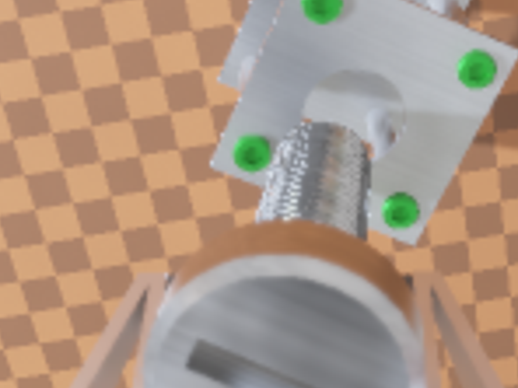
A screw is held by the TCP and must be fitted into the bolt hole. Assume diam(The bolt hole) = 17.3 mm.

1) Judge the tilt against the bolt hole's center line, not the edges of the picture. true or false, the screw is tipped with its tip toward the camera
false

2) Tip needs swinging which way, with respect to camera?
Toward the camera.

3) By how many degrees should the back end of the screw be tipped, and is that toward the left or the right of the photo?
6°, toward the right.

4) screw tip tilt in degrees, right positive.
6

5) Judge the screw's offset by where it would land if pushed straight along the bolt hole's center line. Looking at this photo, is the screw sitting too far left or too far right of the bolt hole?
It's sitting too far left.

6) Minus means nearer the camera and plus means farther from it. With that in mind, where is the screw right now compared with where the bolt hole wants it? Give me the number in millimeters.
+3.7 mm

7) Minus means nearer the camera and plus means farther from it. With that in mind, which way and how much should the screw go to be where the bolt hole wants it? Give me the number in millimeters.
-3.7 mm
